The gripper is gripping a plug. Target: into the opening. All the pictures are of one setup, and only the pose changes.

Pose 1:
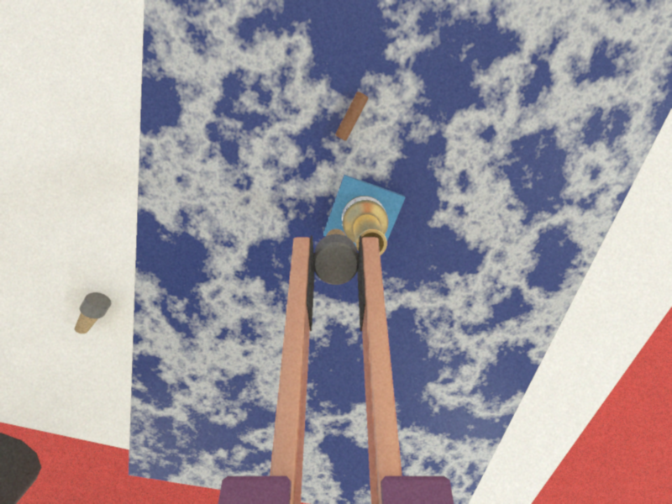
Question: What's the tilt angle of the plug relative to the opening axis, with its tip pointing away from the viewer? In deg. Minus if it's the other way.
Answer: 0
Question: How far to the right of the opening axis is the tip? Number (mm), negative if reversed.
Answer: -19
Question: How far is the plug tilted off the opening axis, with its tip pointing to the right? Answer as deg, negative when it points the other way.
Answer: 0
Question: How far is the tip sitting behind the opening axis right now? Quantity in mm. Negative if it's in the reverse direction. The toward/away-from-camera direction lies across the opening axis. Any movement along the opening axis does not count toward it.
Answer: -14
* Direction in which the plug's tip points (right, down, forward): [0.00, -0.34, 0.94]

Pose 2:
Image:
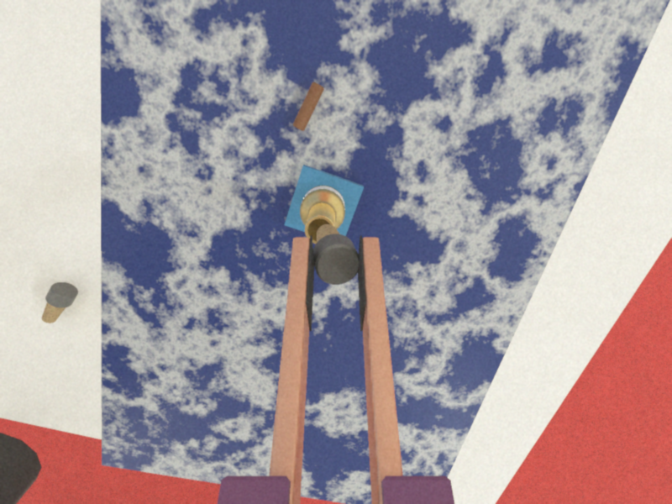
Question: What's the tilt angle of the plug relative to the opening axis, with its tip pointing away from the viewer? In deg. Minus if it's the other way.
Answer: -5
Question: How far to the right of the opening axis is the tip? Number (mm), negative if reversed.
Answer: 4
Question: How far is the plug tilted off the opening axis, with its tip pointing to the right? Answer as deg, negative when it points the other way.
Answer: -10
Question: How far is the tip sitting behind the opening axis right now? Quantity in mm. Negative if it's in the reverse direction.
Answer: -8
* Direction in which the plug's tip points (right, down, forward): [-0.16, -0.43, 0.89]

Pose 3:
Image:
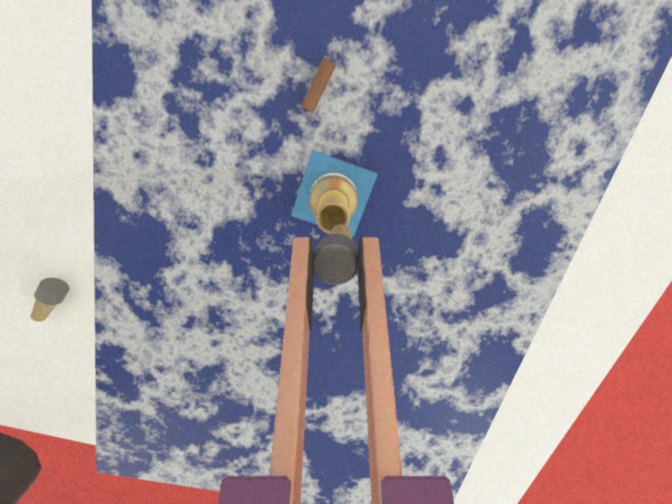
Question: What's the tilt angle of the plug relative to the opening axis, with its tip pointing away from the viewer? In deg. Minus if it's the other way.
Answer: -5
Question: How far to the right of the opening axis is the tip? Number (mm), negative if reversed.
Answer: 4
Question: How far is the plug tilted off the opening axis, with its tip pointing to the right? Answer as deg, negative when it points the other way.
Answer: 5
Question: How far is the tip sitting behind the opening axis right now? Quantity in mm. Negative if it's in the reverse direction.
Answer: 5
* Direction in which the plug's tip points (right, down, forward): [0.09, -0.43, 0.90]

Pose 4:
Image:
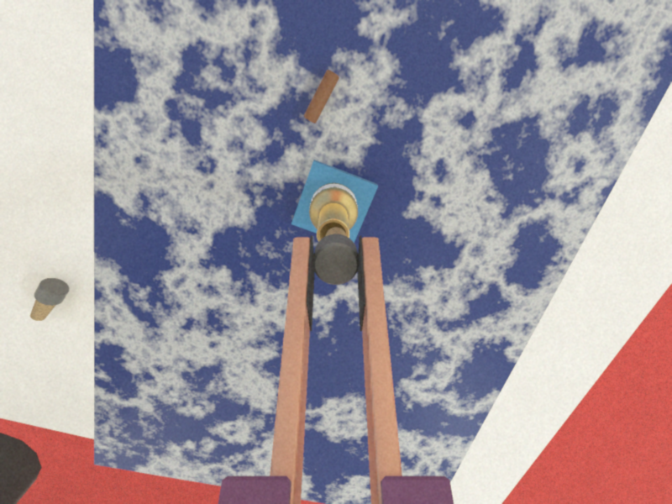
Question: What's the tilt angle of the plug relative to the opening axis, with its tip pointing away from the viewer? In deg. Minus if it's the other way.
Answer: 0
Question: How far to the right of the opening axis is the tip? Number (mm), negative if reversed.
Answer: 2
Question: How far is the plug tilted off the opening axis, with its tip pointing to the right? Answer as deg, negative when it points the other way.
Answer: 0
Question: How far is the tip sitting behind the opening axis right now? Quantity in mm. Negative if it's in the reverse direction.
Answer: -3
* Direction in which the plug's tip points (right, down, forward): [0.00, -0.37, 0.93]

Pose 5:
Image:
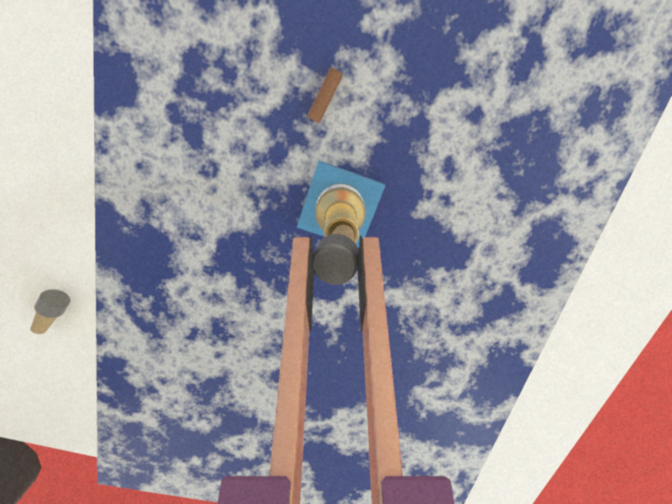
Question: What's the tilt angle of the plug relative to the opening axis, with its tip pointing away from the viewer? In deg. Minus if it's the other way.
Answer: -4
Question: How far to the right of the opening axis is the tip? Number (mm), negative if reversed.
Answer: 1
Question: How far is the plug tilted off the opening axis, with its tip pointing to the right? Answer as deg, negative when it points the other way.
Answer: 8
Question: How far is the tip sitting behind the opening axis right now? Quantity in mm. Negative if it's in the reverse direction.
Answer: -1
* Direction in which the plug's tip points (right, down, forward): [0.14, -0.42, 0.90]

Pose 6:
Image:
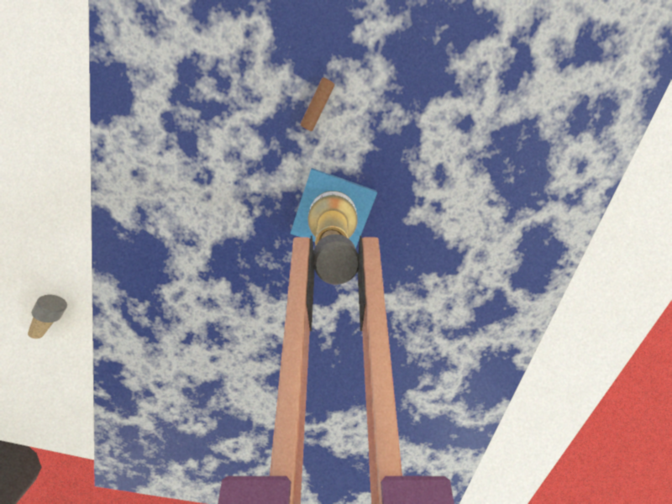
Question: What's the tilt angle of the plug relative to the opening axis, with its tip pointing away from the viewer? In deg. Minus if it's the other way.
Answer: 2
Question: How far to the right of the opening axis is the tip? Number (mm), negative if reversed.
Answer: 0
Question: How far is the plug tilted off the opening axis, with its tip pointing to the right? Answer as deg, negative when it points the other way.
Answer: -5
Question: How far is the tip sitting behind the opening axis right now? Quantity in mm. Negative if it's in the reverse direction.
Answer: -4
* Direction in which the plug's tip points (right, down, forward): [-0.08, -0.32, 0.95]
